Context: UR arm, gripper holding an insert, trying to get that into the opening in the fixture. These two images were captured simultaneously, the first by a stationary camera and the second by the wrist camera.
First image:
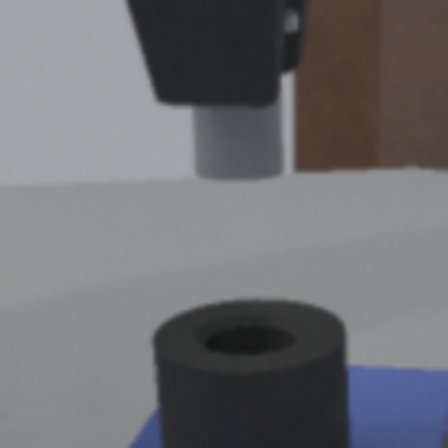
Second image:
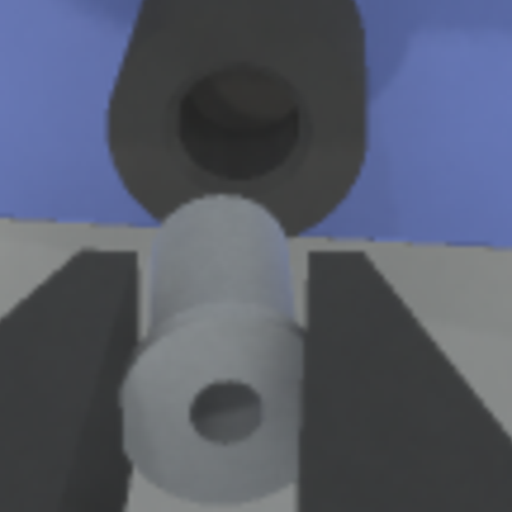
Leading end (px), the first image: (239, 171)
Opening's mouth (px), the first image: (249, 333)
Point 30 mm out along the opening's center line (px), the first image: (237, 138)
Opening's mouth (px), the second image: (237, 130)
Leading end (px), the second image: (219, 257)
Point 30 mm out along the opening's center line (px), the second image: (215, 288)
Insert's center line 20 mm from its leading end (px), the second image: (225, 394)
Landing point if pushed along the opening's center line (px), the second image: (237, 130)
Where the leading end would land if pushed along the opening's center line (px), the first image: (249, 333)
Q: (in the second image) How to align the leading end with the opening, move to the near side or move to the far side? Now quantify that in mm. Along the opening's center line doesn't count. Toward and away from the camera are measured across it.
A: 0.0 mm
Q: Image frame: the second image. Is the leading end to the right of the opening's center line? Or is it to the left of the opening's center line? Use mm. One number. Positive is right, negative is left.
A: 0.0
